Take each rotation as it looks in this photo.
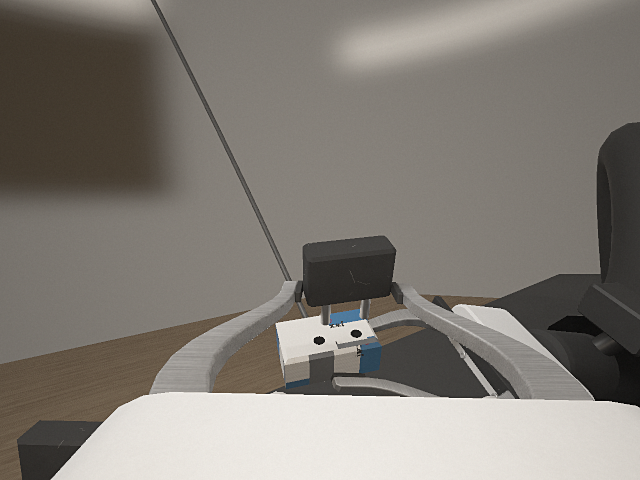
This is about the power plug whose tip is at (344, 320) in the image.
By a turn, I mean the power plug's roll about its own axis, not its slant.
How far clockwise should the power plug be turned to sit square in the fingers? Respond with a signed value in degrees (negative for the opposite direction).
14
